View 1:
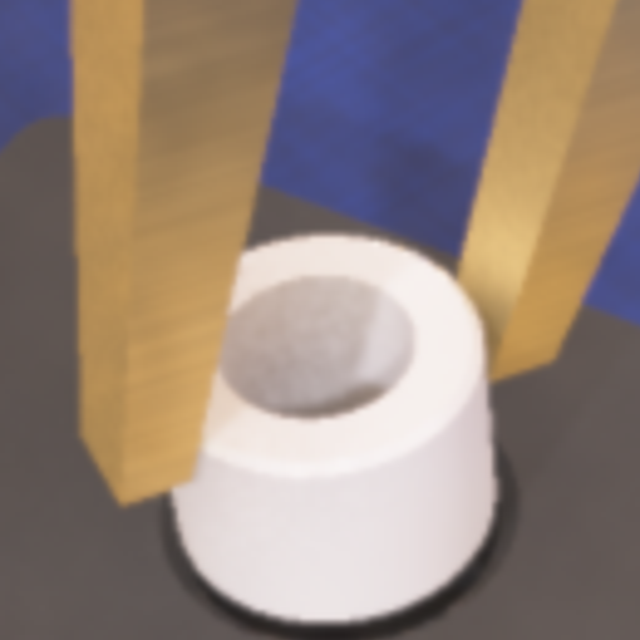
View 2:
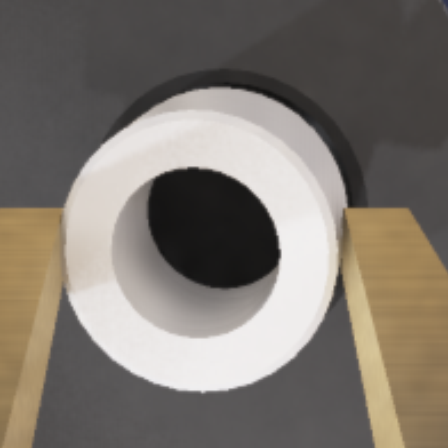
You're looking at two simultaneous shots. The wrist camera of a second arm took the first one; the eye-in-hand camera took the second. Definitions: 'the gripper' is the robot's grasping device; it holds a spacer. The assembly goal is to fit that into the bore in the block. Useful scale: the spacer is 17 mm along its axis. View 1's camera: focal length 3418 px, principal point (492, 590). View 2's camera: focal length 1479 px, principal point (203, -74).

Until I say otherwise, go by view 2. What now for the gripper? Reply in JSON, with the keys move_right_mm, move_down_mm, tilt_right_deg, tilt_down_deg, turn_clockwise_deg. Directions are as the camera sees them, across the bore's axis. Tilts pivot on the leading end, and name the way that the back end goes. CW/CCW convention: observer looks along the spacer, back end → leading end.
{"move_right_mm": 0.2, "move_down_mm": 0.0, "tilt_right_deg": 1, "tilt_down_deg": 0, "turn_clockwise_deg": 0}
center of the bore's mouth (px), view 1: (339, 508)
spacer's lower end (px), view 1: (336, 498)
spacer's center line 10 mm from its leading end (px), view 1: (324, 411)
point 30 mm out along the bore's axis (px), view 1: (310, 233)
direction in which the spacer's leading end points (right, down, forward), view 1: [0.05, 0.64, 0.76]
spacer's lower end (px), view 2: (222, 213)
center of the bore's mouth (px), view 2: (225, 210)
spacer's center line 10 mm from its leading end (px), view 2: (207, 234)
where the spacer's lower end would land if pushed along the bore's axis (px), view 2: (223, 210)
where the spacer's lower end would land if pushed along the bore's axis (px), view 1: (337, 509)
